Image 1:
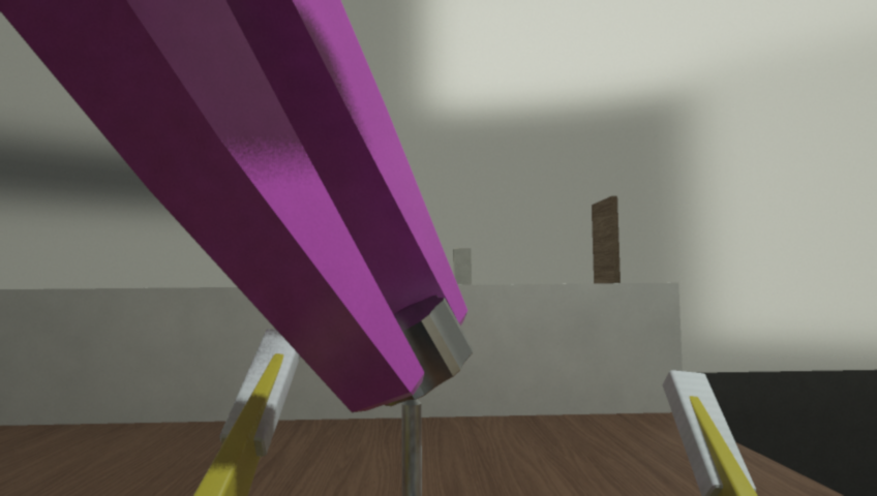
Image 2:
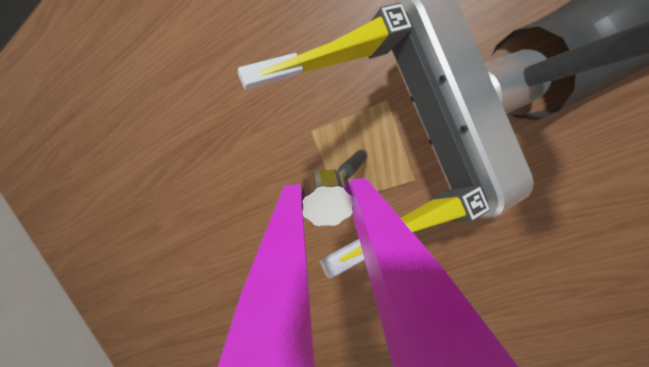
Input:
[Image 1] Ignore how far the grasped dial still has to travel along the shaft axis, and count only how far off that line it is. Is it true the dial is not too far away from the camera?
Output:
Yes

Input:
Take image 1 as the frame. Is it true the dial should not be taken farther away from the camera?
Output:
No

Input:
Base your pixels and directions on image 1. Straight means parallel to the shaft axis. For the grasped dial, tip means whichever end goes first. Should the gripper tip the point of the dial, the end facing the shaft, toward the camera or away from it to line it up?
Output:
Toward the camera

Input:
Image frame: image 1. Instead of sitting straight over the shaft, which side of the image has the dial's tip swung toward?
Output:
Right

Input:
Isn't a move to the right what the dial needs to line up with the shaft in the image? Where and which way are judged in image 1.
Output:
No

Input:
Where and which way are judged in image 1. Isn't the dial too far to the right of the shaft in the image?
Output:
Yes

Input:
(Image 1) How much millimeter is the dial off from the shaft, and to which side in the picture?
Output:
4.0 mm to the right
